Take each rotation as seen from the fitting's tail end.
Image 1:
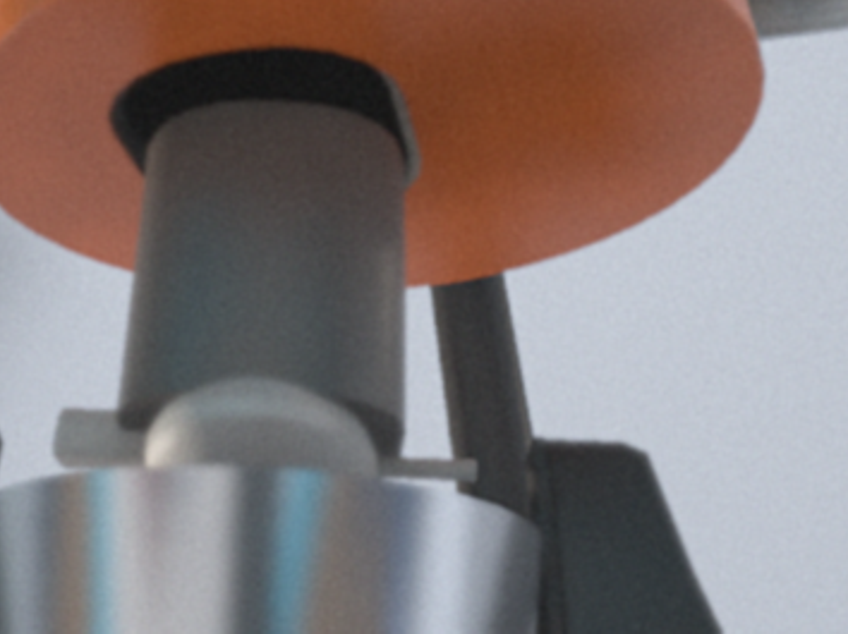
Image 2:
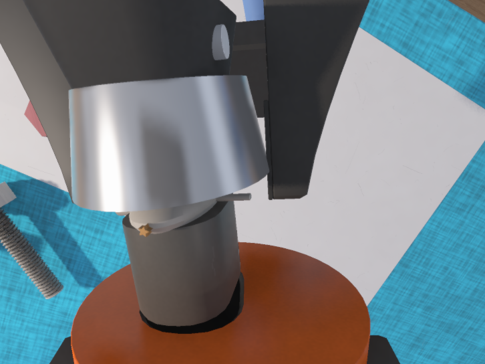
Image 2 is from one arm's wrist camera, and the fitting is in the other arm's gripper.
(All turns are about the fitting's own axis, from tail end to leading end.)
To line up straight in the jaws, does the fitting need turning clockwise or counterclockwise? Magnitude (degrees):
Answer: 0.0°
